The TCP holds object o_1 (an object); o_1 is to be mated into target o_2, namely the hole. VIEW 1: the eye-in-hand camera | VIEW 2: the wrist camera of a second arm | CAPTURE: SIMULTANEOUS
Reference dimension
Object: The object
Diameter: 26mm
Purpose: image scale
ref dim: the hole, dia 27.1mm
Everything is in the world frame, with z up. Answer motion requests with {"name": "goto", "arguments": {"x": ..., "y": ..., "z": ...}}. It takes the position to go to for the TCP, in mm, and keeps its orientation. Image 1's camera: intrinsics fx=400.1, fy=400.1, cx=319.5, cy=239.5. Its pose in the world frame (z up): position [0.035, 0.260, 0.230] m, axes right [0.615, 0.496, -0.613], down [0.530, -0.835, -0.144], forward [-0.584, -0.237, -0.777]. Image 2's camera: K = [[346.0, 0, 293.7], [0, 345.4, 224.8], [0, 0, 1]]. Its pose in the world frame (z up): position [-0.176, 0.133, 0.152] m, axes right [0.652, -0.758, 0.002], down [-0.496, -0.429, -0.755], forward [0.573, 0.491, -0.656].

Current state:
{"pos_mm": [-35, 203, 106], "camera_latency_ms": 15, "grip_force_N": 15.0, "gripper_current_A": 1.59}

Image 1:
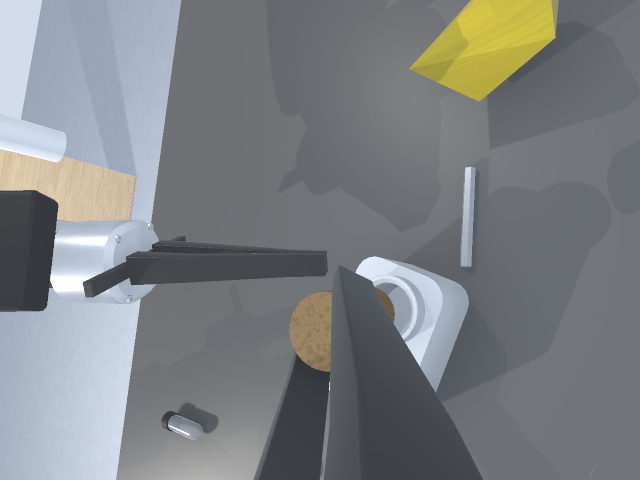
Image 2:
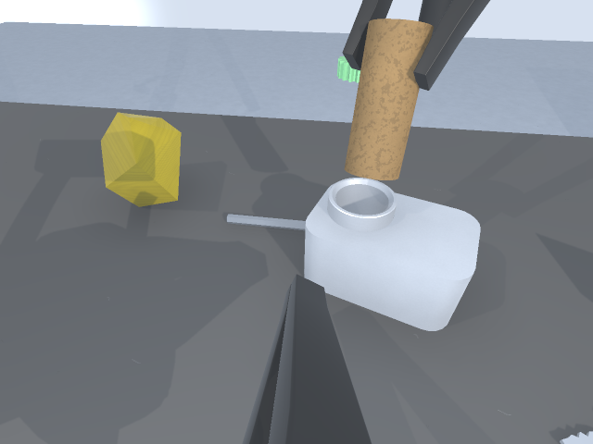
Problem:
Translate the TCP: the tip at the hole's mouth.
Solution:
{"name": "goto", "arguments": {"x": -35, "y": 205, "z": 91}}

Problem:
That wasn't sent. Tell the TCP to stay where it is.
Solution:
{"name": "goto", "arguments": {"x": -35, "y": 203, "z": 106}}
